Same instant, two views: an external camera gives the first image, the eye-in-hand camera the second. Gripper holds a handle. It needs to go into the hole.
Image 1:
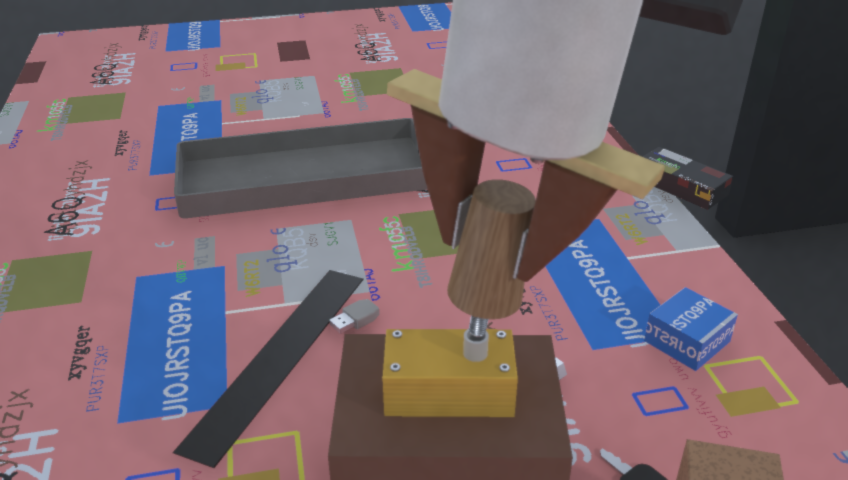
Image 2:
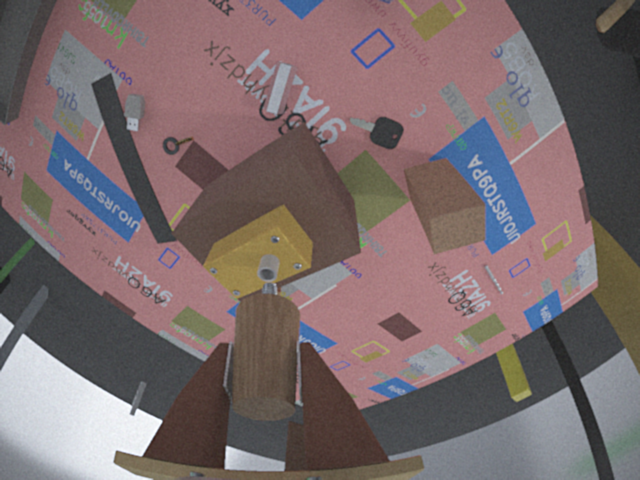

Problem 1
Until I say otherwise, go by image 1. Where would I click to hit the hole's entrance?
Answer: [476, 335]
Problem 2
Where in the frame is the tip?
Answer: [477, 330]
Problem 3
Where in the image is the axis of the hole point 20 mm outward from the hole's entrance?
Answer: [477, 300]
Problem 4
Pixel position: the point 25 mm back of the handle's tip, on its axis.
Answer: [485, 287]
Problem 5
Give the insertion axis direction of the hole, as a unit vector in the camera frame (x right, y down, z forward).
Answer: [0.00, 0.82, 0.57]
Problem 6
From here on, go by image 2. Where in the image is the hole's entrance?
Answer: [267, 274]
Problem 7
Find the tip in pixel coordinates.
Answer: [269, 287]
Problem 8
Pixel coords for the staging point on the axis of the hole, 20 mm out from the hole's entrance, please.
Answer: [260, 301]
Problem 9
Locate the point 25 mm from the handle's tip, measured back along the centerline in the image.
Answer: [267, 321]
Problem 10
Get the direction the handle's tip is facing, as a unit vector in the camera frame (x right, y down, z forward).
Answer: [-0.08, -0.55, 0.83]
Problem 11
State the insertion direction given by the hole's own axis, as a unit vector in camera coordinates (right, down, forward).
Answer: [0.04, -0.59, 0.81]
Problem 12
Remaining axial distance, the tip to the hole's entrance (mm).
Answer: 6.2 mm
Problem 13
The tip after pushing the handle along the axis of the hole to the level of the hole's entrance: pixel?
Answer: [271, 279]
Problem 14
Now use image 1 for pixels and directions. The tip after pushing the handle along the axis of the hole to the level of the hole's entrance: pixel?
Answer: [476, 341]
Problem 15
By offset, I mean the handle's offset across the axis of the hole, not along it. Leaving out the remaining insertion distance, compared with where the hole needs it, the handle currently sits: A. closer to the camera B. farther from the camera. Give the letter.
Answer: A
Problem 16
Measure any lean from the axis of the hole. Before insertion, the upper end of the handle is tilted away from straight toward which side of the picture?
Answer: Right
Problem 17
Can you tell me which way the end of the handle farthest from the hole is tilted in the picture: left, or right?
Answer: Right
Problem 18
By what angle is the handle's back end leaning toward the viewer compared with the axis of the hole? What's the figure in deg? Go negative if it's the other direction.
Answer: 1
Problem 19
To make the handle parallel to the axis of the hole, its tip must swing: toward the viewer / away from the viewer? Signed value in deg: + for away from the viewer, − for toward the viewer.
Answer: -1
